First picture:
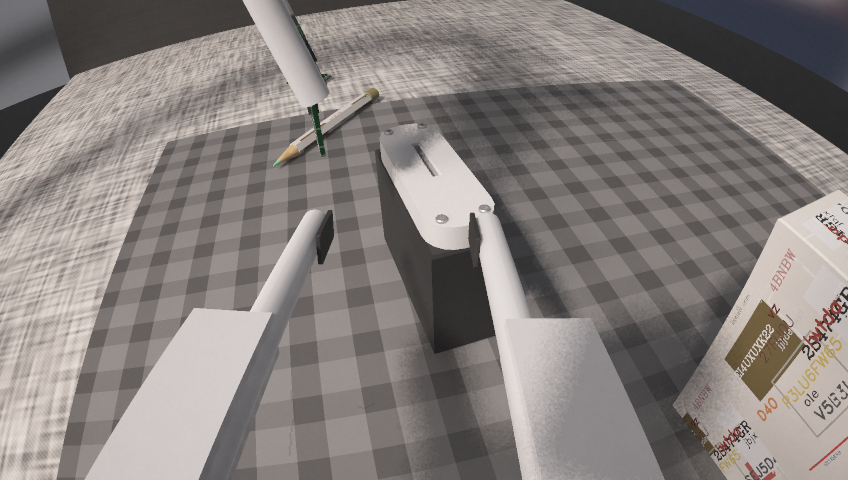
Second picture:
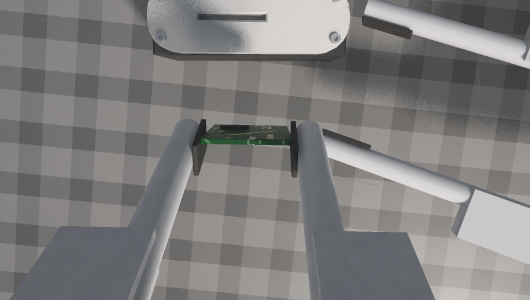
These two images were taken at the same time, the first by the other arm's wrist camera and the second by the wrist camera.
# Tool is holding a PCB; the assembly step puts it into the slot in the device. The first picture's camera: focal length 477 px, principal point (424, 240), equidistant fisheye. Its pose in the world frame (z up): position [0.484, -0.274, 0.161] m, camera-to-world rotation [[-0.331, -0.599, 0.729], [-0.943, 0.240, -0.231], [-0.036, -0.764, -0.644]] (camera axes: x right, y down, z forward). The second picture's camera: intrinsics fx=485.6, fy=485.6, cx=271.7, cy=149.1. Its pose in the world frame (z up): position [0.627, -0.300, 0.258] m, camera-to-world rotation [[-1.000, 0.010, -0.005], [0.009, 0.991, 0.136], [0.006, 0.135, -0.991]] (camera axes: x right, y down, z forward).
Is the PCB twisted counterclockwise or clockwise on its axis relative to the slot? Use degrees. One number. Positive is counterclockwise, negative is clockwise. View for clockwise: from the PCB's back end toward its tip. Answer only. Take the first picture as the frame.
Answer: -1
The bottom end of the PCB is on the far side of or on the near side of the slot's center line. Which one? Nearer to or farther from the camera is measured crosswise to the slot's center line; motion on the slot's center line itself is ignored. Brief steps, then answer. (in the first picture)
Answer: Tip at (318, 139), slot at (425, 158)
Gap along the axis ≈ 21.5 mm
Pushed straight in, it lands at (328, 190)
Its miss has a component of 21.4 px to the near side
Scale that way ≈ 1.37 px/mm
Offset = 21.4 / 1.37 = 15.6 mm
=> Near side
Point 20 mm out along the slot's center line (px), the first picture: (423, 113)
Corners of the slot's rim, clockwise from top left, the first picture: (412, 144), (418, 143), (439, 174), (433, 175)
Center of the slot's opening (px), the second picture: (231, 16)
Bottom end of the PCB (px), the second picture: (250, 127)
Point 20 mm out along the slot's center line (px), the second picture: (227, 8)
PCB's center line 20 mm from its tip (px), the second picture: (248, 133)
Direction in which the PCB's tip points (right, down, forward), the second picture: [-0.01, -0.15, 0.99]
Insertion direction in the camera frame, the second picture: [-0.01, -0.14, 0.99]
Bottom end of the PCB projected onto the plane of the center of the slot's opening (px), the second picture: (252, 122)
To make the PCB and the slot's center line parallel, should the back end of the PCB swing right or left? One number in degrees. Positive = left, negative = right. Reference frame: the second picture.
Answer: 0
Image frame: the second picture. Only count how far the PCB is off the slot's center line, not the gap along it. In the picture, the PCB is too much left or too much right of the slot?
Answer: Too much right
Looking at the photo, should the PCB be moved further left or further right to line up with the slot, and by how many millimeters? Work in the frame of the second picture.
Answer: Further left, 7.9 mm
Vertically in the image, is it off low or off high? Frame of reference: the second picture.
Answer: Low
